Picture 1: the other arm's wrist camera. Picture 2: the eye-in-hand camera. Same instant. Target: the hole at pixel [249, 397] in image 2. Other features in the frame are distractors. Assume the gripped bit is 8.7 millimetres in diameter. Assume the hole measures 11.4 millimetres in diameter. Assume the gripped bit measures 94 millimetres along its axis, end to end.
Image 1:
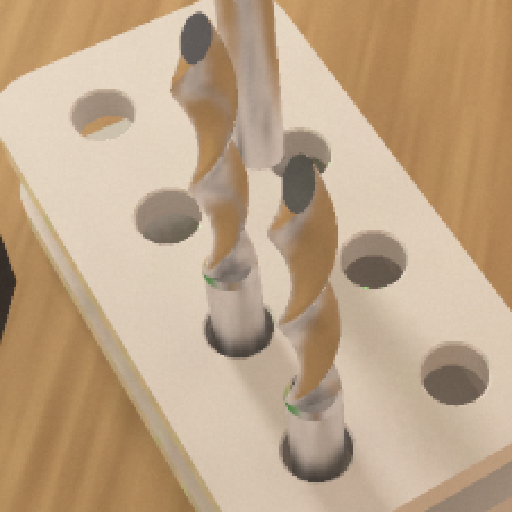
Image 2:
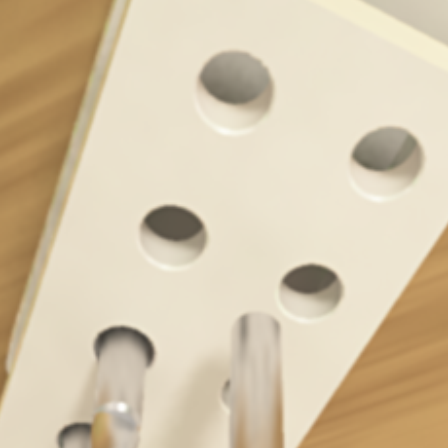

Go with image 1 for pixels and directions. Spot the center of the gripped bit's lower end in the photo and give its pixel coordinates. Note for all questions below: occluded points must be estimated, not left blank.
(259, 152)
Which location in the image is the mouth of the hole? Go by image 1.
(373, 259)
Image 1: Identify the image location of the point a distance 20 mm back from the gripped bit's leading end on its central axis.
(251, 75)
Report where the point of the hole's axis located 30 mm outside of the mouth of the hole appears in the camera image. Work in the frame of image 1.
(373, 152)
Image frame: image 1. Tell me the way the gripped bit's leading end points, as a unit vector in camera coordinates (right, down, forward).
[-0.04, 0.53, 0.84]
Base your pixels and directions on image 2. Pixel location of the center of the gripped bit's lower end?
(256, 329)
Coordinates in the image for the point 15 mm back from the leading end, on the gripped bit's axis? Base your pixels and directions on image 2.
(256, 391)
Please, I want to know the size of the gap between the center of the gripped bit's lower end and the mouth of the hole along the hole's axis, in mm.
10.3
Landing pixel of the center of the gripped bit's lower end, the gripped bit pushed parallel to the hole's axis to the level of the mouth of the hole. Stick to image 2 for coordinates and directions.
(256, 290)
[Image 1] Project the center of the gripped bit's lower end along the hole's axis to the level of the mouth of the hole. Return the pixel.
(263, 188)
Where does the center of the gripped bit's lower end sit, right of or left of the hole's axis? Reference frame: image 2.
right
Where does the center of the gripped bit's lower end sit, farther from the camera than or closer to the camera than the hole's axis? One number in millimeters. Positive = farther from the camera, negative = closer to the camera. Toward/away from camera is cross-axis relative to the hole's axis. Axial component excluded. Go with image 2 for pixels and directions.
-24.3
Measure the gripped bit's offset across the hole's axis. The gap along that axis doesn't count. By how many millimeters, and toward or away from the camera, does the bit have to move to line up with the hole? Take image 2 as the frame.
24.3 mm away from the camera.
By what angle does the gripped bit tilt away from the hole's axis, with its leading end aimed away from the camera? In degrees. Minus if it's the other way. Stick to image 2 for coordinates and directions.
0
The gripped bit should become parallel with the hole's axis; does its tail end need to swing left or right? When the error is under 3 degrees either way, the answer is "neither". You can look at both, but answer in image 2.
neither
